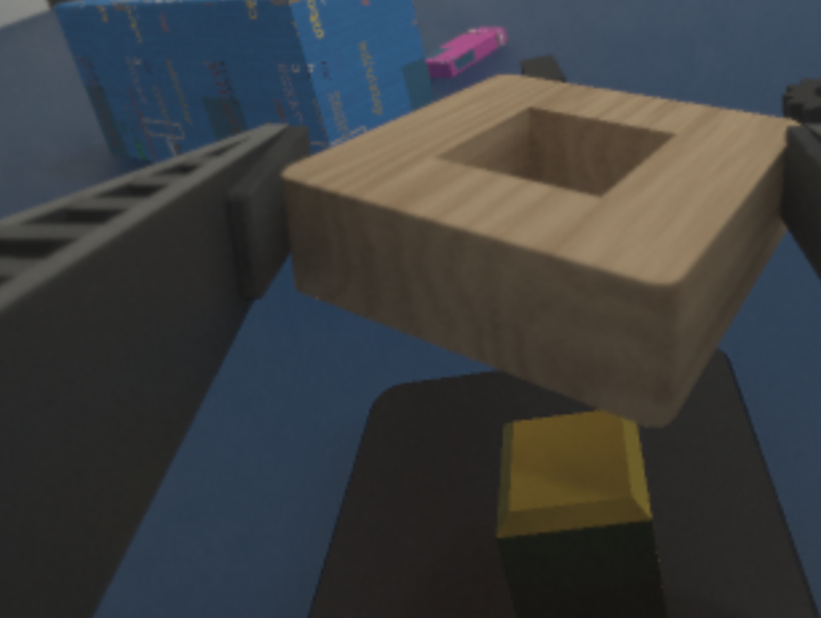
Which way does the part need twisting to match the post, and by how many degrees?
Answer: Counterclockwise, 30°

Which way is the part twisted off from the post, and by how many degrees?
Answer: Clockwise, 30°

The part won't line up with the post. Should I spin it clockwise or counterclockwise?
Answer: Spin it 30° counterclockwise.

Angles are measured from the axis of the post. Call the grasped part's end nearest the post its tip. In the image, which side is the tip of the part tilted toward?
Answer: Left

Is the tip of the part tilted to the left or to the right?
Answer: The tip is tilted to the left.

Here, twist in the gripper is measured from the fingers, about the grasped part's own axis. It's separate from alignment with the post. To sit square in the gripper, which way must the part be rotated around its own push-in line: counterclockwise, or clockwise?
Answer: It must be rotated counterclockwise, by 30 degrees.

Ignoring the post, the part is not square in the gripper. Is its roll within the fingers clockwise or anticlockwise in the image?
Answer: Clockwise

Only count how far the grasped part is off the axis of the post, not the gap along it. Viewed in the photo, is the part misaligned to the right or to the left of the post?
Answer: Right

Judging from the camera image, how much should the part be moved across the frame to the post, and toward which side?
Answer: 4 mm toward the left

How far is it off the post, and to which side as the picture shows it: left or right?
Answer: 4 mm to the right

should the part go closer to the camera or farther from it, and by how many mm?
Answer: farther from the camera, 1 mm

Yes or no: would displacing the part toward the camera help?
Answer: No

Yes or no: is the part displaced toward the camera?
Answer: Yes
